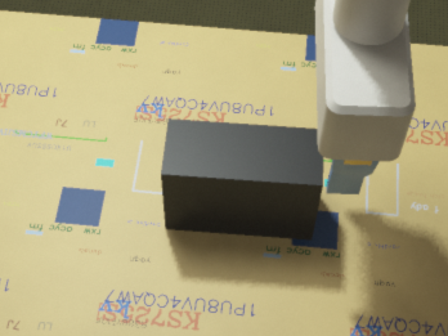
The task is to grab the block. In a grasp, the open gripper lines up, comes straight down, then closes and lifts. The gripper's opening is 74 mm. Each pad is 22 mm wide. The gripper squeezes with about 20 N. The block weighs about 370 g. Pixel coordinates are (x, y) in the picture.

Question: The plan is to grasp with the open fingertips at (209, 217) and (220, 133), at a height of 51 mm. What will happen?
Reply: It's held firmly, and lifts cleanly.
